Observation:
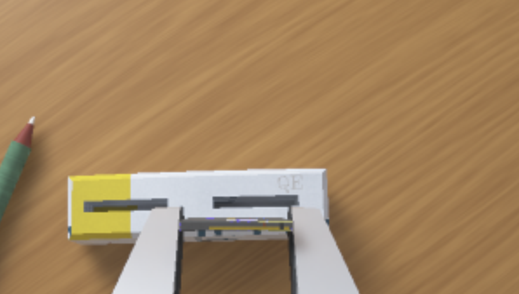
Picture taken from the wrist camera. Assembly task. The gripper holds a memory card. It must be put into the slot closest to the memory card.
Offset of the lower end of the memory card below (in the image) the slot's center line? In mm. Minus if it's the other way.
8

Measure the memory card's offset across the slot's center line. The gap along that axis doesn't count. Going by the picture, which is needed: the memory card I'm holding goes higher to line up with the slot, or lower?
higher

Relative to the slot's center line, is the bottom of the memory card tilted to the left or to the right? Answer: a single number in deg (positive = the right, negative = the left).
-0.3

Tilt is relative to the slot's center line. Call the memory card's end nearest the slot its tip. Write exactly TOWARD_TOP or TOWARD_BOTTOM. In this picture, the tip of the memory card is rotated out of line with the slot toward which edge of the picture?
TOWARD_TOP

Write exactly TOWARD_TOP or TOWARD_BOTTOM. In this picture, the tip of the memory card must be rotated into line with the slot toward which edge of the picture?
TOWARD_BOTTOM

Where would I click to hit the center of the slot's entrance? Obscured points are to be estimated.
[255, 201]

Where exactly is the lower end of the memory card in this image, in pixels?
[235, 221]

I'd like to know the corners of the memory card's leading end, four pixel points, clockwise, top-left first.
[189, 217], [281, 217], [281, 225], [189, 225]

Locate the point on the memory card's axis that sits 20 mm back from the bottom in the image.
[235, 224]

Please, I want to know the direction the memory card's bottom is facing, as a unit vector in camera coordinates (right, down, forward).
[0.00, -0.07, 1.00]

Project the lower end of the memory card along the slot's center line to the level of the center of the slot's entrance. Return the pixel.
[235, 228]

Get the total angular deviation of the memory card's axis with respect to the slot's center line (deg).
8.1
